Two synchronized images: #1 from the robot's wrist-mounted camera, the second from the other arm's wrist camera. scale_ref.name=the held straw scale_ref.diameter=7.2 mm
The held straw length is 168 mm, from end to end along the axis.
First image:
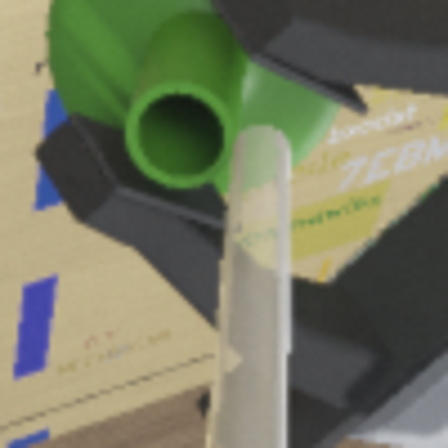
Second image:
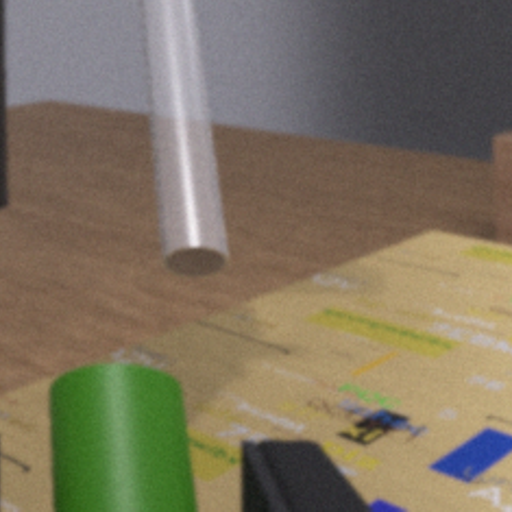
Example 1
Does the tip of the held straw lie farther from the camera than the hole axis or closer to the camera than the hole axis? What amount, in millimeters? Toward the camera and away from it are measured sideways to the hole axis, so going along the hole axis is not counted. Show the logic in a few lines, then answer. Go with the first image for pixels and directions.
The first image: tip at [261, 153], hole at [180, 135]
The second image: tip at [195, 263], hole at [115, 392]
Let g be the gap along the axis, d the offset away from the first image's camera, and s the offset to the right in the first image
s ≈ 10.4 mm
In the first image it looks -0.4 mm out along the axis: 0.35 g + 0.94 d - 0.05 s = -0.4
In the second image it looks 12.9 mm out along the axis: 0.92 g + 0.25 d + 0.29 s = 12.9
Solving: g = 11.9 mm, d = -4.3 mm
=> Closer, 4.3 mm

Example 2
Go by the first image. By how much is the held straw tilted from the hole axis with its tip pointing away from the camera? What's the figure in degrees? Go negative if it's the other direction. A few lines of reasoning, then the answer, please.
If it were straight, the held straw would be seen about 20° from end-on
It's seen about 19° from end-on
Its back end leans 20 - 19 = 1° closer to the camera, so its tip points farther from the camera
=> 1
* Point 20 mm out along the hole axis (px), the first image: [168, 192]
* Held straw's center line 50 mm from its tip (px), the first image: [253, 312]
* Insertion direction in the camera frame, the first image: [-0.04, -0.54, 0.84]
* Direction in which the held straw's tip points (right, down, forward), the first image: [-0.06, -0.51, 0.86]
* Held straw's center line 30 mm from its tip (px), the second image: [171, 54]
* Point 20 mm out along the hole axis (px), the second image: [101, 225]
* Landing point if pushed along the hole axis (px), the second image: [211, 369]
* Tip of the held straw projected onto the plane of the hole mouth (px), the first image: [265, 120]
